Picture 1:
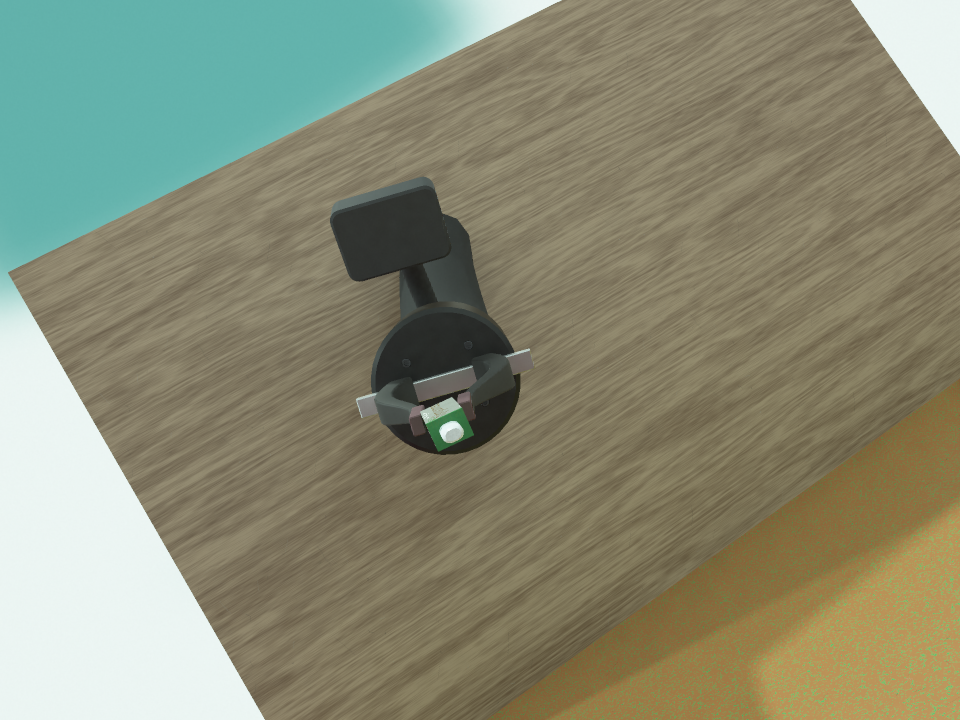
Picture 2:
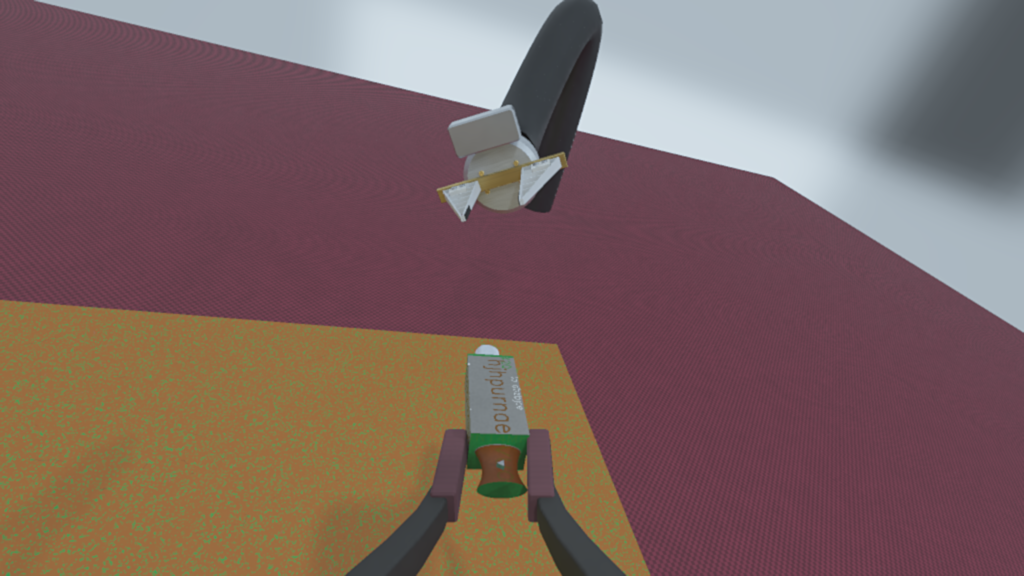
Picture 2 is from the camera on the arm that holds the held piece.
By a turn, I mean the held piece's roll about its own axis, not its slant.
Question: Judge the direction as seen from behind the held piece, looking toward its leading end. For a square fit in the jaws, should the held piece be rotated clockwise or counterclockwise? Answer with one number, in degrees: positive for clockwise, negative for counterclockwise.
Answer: -8

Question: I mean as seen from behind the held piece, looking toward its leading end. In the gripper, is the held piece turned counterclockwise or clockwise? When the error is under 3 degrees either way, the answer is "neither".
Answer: Clockwise

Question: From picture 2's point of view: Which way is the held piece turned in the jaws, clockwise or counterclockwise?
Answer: Clockwise
